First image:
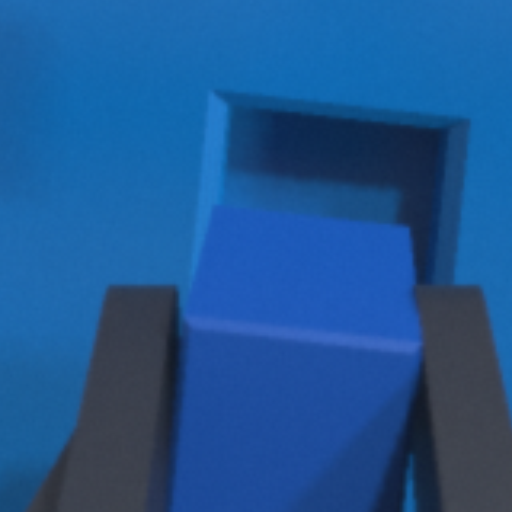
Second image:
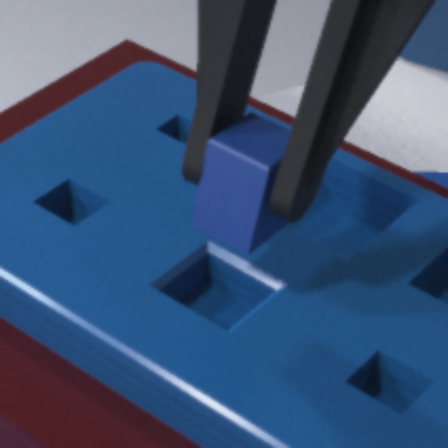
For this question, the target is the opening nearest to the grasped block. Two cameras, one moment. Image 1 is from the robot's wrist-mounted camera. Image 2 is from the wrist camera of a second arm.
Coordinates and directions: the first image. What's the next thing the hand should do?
It's lined up and straight, so push it straight in.

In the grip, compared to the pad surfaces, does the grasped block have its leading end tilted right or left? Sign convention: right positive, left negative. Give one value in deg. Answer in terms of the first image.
+2.1

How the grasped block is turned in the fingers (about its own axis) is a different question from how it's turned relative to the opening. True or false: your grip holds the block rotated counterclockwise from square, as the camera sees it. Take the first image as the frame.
False

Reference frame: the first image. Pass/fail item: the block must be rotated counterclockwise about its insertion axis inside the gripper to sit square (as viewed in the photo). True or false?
True
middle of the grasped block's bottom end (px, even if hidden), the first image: (301, 310)
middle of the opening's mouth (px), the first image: (326, 233)
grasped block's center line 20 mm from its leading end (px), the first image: (291, 436)
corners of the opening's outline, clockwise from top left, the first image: (225, 109), (450, 134), (427, 358), (202, 332)
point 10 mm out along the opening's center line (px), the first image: (324, 276)
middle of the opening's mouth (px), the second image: (218, 284)
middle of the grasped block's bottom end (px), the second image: (238, 226)
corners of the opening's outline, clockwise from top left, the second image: (158, 285), (209, 246), (278, 284), (228, 325)
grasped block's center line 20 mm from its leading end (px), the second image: (257, 147)
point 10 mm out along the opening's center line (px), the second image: (226, 250)
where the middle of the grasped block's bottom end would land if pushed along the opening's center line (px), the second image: (224, 288)
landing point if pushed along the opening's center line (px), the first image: (307, 231)
